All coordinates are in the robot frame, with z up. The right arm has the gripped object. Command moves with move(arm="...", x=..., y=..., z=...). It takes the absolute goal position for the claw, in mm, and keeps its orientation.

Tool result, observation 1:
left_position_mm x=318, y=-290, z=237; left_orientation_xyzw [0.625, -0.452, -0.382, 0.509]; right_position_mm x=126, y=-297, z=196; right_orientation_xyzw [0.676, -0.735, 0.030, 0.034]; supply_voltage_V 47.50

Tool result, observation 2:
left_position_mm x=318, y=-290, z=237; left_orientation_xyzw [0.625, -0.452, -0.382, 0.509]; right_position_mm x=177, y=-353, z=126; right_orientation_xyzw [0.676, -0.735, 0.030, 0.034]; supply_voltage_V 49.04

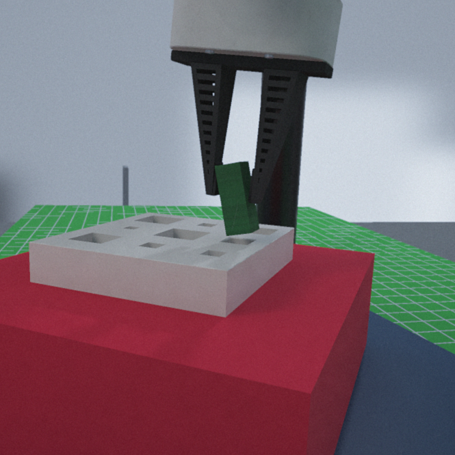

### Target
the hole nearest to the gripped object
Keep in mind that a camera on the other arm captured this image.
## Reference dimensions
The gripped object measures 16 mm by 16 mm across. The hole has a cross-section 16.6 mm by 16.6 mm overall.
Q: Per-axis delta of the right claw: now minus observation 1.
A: x=51, y=-56, z=-70

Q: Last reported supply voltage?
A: 49.04 V
